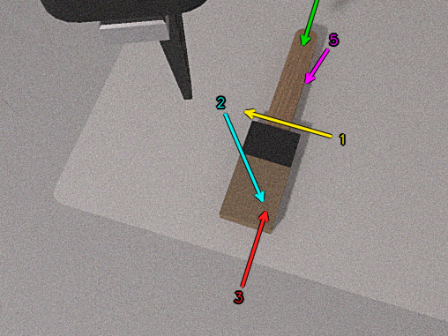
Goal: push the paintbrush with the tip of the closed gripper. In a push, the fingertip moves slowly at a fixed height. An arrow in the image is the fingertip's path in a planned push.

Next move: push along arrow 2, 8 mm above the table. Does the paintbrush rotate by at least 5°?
Yes.
